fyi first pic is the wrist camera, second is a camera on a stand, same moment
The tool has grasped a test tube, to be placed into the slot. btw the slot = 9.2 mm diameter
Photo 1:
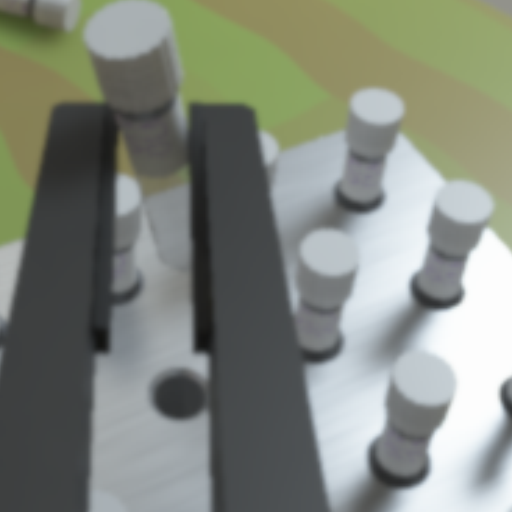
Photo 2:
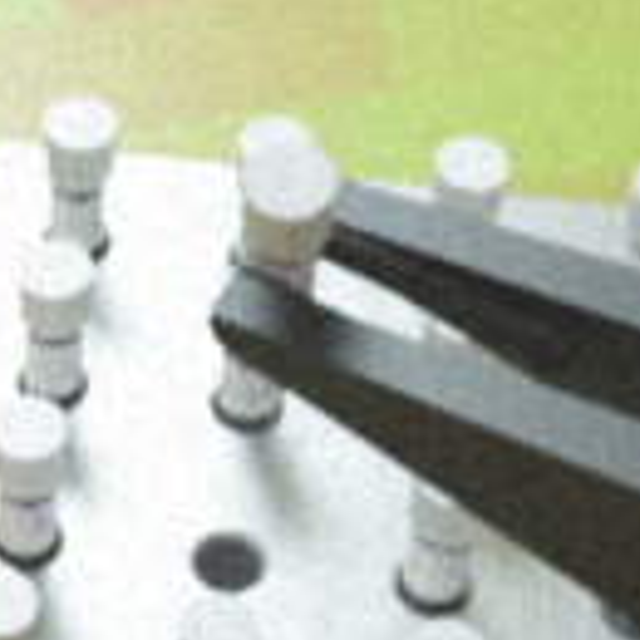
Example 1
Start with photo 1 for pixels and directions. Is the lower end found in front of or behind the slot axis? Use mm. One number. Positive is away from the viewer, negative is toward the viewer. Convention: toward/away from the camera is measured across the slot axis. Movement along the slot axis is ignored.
-3.2
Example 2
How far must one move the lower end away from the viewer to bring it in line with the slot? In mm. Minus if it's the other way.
3.2
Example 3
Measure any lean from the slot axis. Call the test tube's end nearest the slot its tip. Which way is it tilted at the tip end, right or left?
right
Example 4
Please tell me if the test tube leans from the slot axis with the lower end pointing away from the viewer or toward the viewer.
away
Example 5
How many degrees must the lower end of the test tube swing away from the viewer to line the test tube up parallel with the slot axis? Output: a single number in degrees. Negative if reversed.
-4
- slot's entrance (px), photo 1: [179, 393]
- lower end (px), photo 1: [186, 250]
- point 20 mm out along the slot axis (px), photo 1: [182, 323]
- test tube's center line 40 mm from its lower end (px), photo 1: [131, 45]
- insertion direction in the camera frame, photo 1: [-0.03, 0.69, 0.72]
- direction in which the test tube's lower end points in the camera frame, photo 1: [0.16, 0.63, 0.76]
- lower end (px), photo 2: [273, 372]
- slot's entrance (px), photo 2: [228, 561]
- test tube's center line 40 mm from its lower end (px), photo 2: [287, 192]
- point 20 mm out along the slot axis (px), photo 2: [238, 469]
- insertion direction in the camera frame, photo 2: [-0.01, 0.60, 0.80]
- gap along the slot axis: 41.6 mm
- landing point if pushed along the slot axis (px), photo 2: [248, 572]
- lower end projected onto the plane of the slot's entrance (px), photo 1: [179, 409]
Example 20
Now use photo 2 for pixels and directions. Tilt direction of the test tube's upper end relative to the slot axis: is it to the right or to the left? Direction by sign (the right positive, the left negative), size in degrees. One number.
-1
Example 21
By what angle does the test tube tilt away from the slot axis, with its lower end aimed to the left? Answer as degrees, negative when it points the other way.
-1
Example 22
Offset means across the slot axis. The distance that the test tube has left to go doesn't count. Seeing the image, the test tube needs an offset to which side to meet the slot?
The left
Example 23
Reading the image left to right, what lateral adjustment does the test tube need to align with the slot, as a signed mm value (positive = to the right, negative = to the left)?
-2.9 mm
